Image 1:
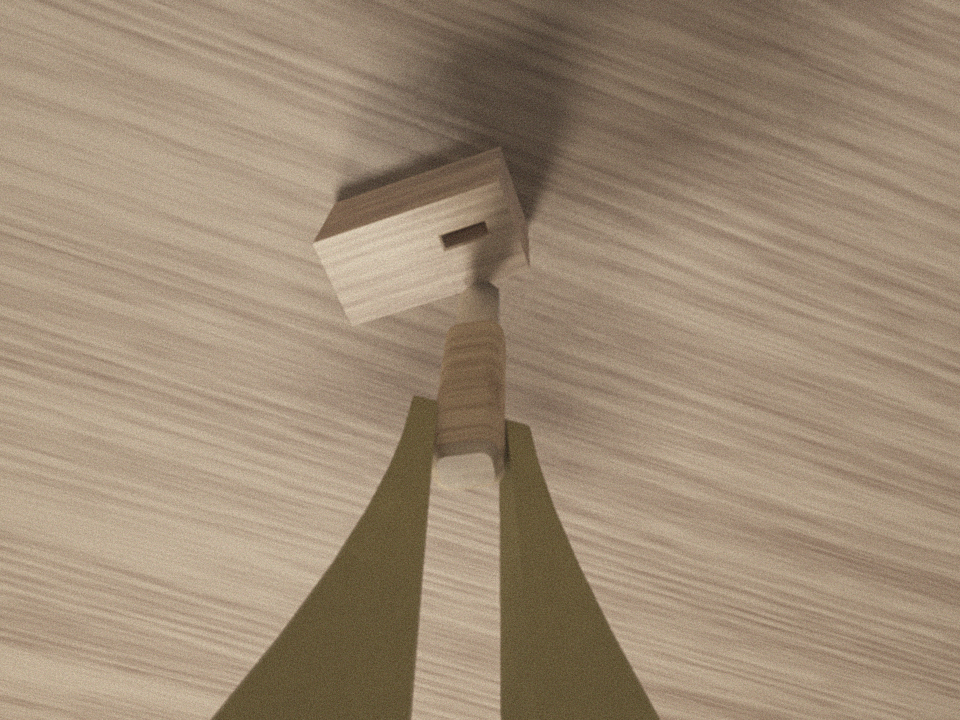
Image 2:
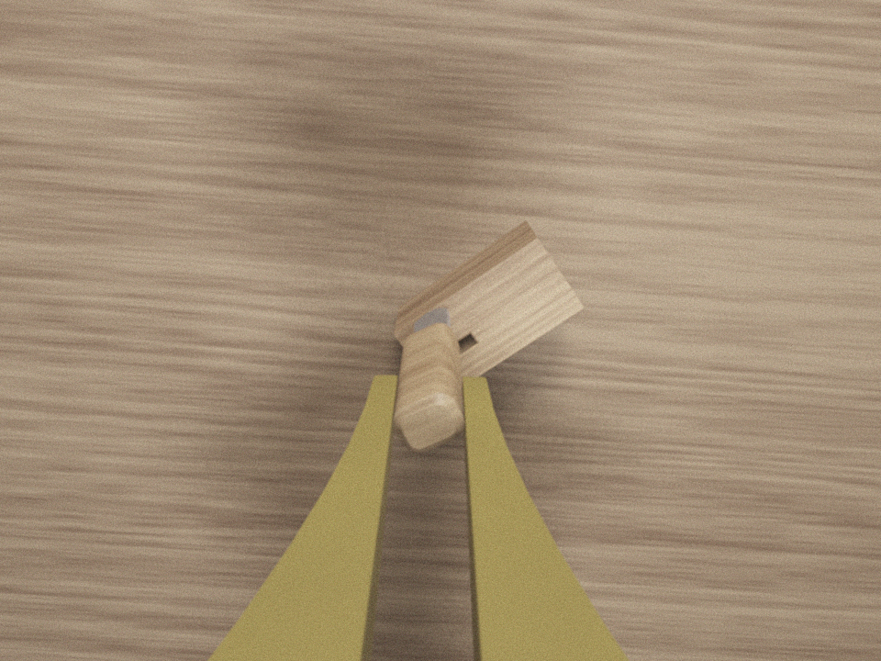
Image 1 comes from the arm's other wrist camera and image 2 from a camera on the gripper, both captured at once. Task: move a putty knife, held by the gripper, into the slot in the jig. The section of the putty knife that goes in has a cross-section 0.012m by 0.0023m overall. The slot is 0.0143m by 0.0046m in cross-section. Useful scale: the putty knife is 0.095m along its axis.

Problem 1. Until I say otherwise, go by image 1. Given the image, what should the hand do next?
Roll the putty knife 9° counterclockwise, as seen from its back end. Shift the putty knife 6.3 mm left and 15.2 mm closer to the camera. Then guide it straight in.

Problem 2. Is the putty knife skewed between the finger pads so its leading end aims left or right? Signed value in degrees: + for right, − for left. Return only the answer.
0

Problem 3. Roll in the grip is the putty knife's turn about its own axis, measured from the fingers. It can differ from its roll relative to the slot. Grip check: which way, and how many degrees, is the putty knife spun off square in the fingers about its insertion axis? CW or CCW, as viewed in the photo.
CCW 27°

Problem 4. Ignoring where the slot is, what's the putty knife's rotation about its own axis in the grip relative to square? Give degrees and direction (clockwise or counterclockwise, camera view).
27° counterclockwise
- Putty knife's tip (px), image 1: (480,283)
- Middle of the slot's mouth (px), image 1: (464,235)
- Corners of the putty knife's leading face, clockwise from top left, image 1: (472,283), (487,280), (488,284), (473,286)
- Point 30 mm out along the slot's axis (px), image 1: (459,275)
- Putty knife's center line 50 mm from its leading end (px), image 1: (474,364)
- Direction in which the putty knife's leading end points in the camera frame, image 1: [0.03, -0.49, 0.87]
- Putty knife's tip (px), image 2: (432,312)
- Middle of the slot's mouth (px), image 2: (457,349)
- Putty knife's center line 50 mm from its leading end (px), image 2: (430,360)
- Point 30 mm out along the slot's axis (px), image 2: (459,380)
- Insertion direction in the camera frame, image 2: [0.00, -0.30, 0.95]
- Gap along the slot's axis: 0.2 mm
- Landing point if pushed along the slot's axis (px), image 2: (432,311)
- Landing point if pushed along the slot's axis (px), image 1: (480,283)
